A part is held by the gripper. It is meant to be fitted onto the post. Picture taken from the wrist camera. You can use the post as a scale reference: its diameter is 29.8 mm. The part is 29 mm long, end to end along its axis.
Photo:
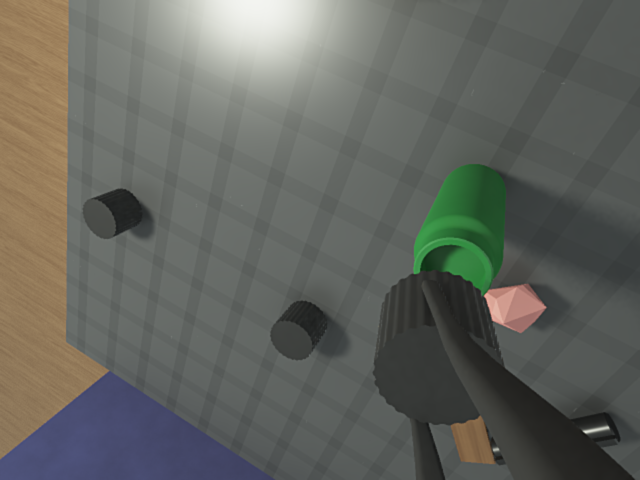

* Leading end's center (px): [433, 316]
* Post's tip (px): [451, 273]
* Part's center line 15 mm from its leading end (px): [435, 344]
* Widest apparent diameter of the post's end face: 77 px
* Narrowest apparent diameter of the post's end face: 65 px
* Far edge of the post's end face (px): [443, 303]
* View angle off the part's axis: 34.7°
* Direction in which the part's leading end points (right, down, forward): [0.21, -0.42, 0.88]
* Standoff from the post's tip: 28.8 mm
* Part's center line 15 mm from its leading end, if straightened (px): [426, 342]
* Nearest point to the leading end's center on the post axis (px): [441, 313]
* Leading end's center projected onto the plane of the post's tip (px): [445, 276]
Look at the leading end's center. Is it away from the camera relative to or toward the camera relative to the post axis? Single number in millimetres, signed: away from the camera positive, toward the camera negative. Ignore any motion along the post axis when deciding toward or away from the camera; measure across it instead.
2.1
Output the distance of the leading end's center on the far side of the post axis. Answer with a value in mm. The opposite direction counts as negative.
2.1
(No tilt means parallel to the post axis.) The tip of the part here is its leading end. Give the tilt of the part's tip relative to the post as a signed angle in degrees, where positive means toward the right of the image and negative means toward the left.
-10.5°
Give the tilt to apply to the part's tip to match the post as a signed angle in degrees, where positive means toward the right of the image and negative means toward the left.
+10.5°
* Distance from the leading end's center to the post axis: 2.9 mm
